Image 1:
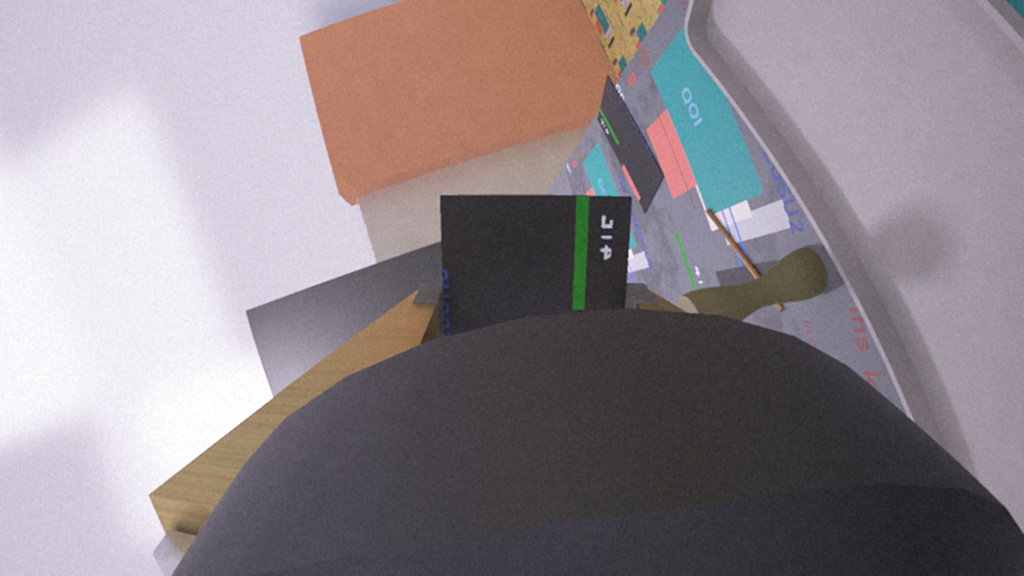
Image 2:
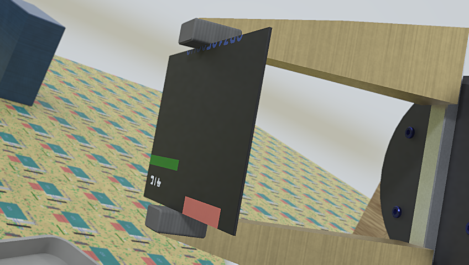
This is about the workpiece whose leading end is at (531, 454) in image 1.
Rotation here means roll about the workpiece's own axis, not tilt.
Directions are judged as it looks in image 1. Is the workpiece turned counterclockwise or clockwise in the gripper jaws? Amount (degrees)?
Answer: 0°
